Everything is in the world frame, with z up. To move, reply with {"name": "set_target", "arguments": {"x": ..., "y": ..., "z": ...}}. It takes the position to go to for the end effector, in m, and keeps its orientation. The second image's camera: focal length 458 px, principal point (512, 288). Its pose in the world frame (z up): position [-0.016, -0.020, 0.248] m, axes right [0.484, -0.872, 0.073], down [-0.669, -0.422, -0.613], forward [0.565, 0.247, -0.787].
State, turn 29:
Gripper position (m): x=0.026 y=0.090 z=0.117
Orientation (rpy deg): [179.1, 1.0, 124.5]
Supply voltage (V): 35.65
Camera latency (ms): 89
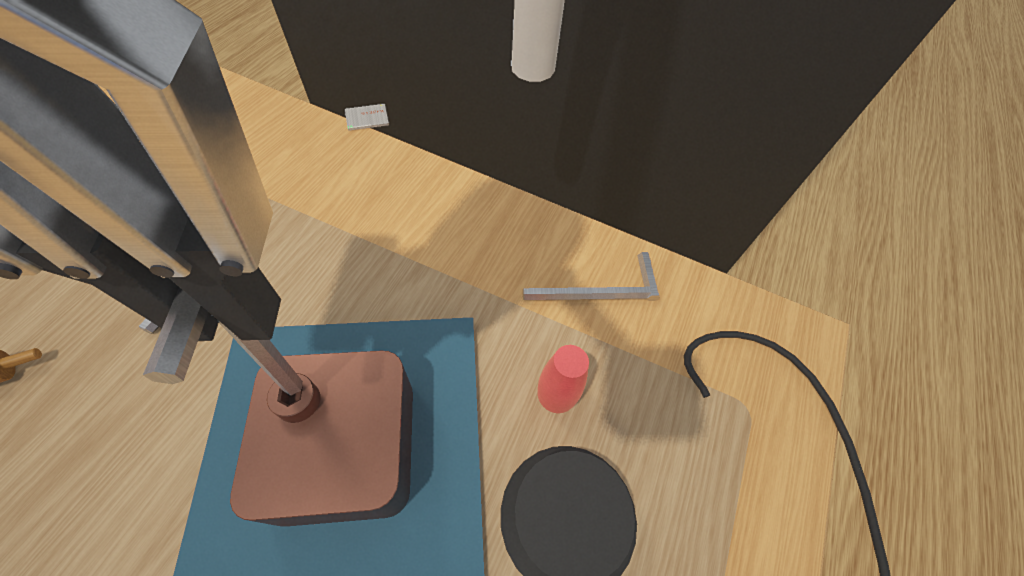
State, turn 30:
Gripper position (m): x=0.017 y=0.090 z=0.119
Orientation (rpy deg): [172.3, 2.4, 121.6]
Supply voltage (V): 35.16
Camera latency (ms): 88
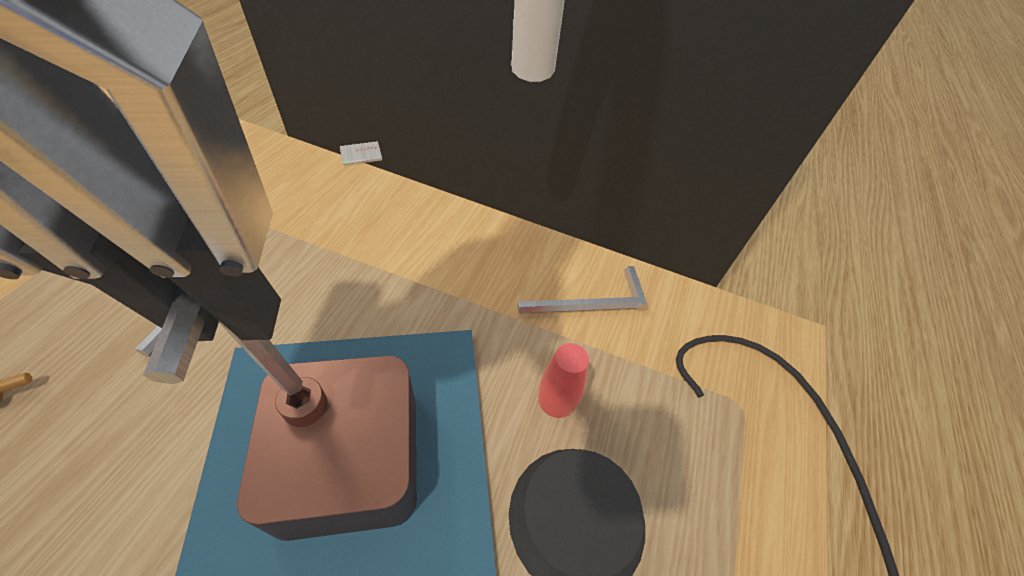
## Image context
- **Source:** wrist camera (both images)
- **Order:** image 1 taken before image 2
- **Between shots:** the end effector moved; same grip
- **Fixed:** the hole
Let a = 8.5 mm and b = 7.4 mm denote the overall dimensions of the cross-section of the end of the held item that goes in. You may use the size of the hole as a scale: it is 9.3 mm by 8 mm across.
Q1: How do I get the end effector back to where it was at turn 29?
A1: {"name": "set_target", "arguments": {"x": 0.026, "y": 0.090, "z": 0.117}}
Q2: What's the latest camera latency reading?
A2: 88 ms
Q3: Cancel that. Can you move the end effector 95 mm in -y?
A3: {"name": "set_target", "arguments": {"x": 0.017, "y": -0.005, "z": 0.119}}
